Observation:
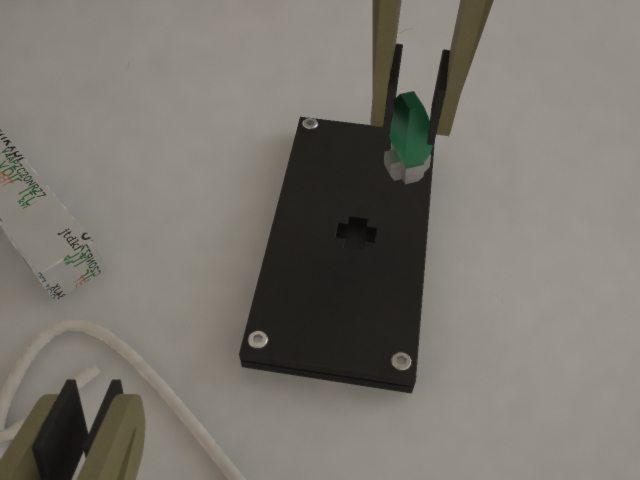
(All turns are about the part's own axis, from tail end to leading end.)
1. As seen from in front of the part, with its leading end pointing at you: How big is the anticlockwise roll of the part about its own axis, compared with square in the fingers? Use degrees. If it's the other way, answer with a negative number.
-27
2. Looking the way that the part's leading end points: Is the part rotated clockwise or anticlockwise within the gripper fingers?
Anticlockwise
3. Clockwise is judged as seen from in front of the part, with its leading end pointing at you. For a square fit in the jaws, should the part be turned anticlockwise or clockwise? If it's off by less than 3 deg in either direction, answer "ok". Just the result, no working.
Anticlockwise
